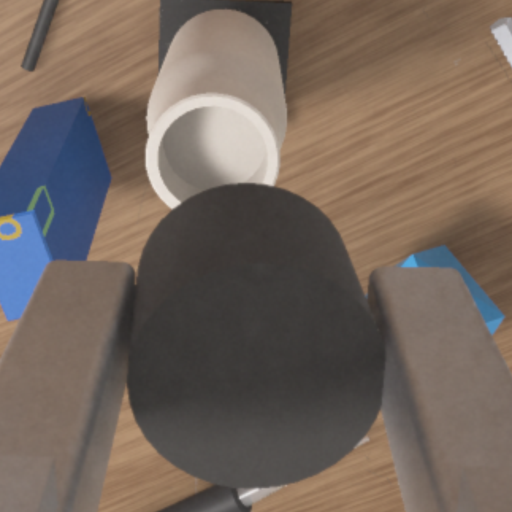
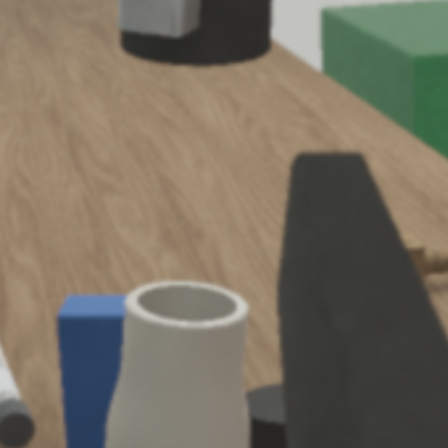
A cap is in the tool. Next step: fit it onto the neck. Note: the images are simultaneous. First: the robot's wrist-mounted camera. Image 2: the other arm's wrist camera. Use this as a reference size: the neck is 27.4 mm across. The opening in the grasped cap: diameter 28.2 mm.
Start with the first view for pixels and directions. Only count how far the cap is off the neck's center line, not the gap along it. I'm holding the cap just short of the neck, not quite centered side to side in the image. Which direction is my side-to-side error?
Rightward.
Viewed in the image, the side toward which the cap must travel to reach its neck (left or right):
Left
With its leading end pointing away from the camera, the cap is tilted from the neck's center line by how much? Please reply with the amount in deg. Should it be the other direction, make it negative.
-1
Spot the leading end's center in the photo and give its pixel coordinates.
x=244, y=283
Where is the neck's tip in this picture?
x=212, y=160
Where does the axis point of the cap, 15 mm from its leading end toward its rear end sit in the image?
x=251, y=334
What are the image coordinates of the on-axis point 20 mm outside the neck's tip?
x=209, y=193
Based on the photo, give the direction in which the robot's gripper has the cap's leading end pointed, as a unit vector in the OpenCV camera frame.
[-0.03, -0.40, 0.92]
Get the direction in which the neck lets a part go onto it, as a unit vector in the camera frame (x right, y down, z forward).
[0.03, -0.38, 0.93]
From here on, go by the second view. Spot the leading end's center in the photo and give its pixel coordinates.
x=195, y=46
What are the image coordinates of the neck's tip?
x=187, y=302
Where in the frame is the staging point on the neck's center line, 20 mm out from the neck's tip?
x=193, y=217
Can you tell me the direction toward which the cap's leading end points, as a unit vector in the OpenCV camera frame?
[0.00, 0.92, 0.39]
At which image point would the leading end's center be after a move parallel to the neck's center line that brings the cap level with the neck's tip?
x=177, y=312
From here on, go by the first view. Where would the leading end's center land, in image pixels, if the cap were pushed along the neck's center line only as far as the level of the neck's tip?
x=244, y=160
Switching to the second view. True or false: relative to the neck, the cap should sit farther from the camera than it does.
True
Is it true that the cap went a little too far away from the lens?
No
